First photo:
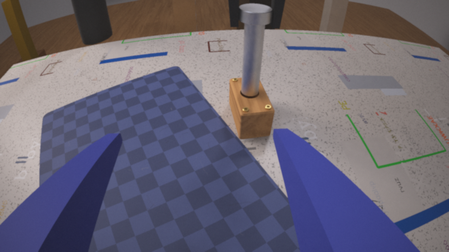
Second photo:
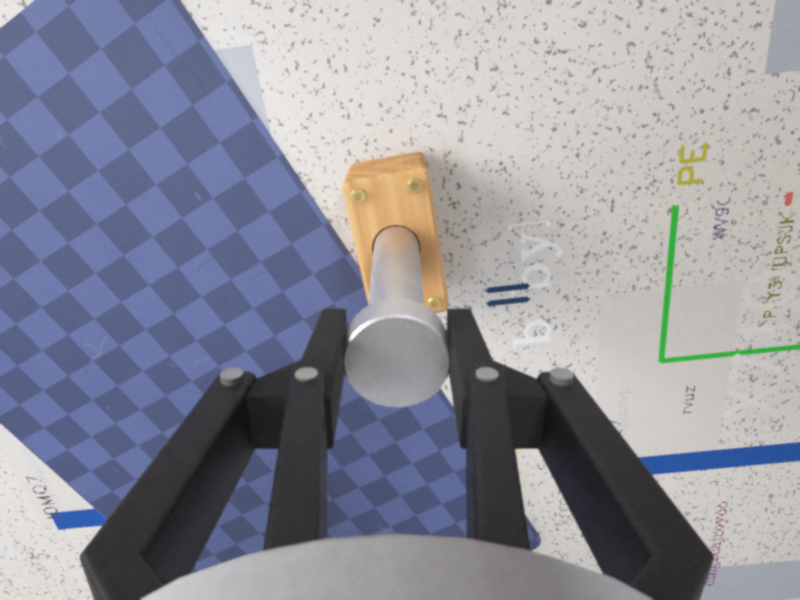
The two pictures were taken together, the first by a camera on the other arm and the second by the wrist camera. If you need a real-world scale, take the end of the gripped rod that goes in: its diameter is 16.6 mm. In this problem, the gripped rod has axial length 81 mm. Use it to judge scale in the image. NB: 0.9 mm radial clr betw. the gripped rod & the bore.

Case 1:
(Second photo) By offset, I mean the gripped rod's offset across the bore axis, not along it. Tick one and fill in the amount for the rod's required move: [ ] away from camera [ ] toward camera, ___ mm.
Away from camera, 1 mm

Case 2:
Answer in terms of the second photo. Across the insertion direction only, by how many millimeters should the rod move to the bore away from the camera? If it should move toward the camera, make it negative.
+1 mm

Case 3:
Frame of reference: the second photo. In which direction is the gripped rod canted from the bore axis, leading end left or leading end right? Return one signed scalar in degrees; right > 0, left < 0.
0
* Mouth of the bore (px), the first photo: [249, 92]
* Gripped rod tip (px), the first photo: [249, 90]
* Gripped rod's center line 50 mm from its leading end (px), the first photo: [253, 43]
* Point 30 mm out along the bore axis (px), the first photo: [251, 65]
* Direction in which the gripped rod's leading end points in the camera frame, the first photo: [0.00, 0.71, 0.71]
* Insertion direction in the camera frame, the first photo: [0.00, 0.71, 0.71]
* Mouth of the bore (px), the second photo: [396, 248]
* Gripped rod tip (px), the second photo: [396, 247]
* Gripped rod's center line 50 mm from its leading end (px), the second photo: [396, 306]
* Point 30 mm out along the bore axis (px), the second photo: [396, 280]
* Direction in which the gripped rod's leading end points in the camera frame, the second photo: [0.00, -0.43, 0.90]
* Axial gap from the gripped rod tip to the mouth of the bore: 1 mm
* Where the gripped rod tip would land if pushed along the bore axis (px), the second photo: [396, 246]
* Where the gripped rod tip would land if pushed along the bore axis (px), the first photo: [249, 92]
